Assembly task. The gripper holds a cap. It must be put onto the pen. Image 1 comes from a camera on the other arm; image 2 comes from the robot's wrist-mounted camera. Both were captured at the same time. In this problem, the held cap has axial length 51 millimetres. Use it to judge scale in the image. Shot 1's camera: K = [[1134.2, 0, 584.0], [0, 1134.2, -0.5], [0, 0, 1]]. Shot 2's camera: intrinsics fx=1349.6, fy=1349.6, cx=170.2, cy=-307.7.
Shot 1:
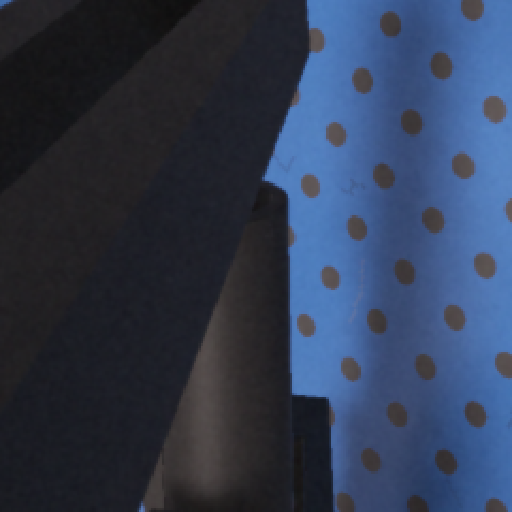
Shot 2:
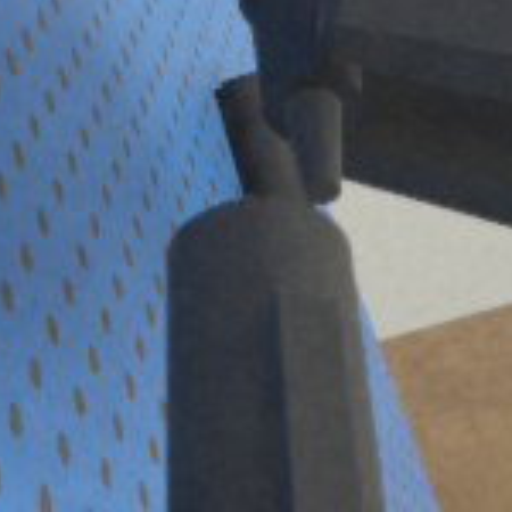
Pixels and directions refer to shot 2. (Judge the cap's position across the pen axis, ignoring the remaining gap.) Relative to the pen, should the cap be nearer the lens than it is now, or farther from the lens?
Farther
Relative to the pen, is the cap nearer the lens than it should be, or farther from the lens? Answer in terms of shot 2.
Nearer
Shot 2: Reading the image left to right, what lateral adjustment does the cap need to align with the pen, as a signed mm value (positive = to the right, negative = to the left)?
+6.2 mm
